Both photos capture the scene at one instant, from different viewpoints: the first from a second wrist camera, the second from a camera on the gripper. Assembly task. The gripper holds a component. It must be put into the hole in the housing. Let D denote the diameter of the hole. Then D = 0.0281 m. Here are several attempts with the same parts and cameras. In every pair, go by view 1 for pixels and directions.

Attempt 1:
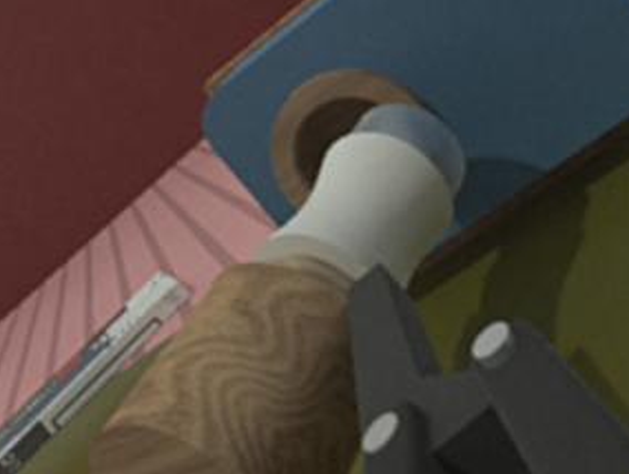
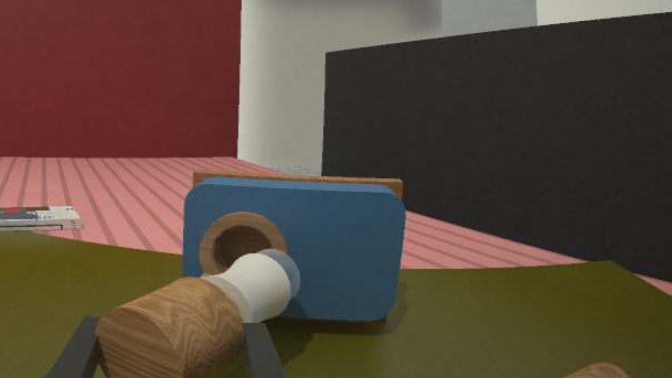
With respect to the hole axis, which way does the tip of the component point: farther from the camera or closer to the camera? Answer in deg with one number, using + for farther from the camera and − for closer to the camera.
-16
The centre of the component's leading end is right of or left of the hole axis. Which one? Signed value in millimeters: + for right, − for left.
12.1
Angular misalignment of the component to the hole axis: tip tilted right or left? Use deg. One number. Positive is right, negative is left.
12
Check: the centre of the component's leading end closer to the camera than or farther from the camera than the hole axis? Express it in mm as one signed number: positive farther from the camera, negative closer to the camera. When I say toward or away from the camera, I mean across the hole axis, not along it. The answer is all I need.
-10.7
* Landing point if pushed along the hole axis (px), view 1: (414, 129)
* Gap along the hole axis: 12.8 mm

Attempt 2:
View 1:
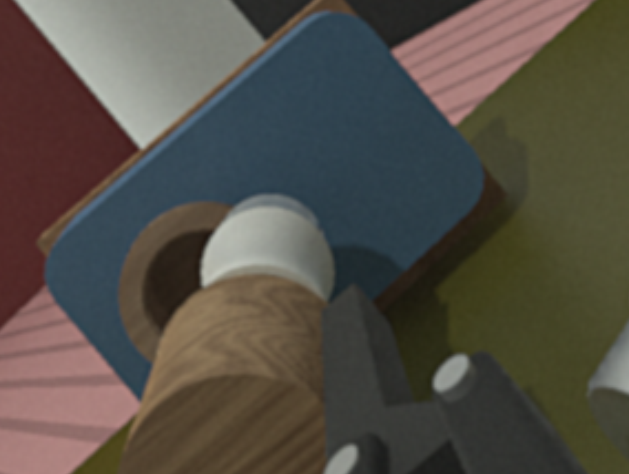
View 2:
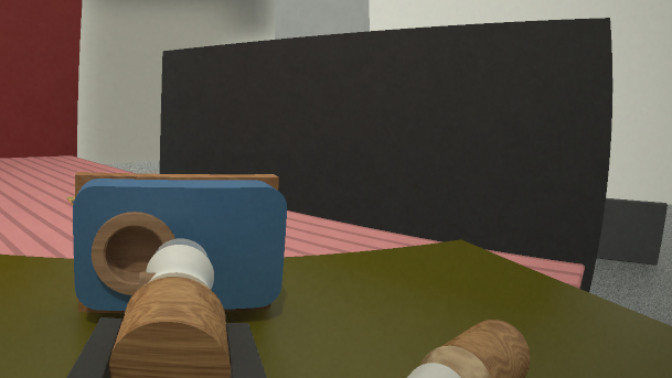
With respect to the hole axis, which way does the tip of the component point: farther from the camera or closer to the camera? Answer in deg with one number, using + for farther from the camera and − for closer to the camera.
-5
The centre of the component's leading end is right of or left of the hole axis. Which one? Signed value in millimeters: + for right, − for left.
16.2
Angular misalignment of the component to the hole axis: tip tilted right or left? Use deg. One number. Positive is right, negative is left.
6
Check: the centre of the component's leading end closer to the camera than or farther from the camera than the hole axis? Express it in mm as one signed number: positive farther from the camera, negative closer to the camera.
-12.5
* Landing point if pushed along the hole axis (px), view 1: (268, 234)
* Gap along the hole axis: 11.2 mm

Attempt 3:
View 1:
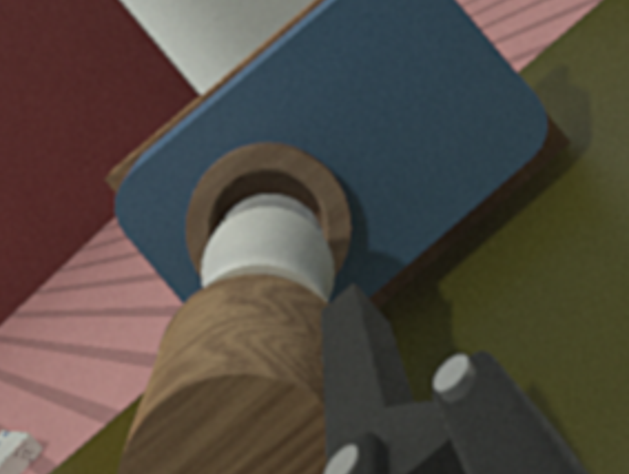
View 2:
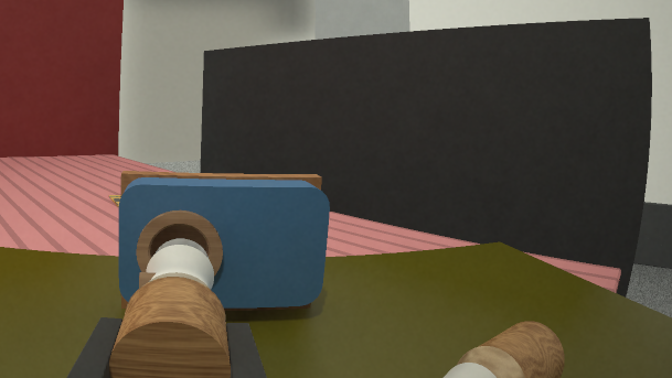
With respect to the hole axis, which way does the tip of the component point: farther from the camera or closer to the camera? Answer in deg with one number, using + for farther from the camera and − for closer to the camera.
-2
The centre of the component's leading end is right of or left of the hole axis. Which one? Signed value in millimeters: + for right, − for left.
0.8
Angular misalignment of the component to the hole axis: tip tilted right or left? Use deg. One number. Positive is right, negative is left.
2
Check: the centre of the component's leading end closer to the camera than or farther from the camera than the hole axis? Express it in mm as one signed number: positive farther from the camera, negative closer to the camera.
-0.1
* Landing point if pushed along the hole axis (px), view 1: (271, 228)
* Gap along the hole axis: 13.6 mm
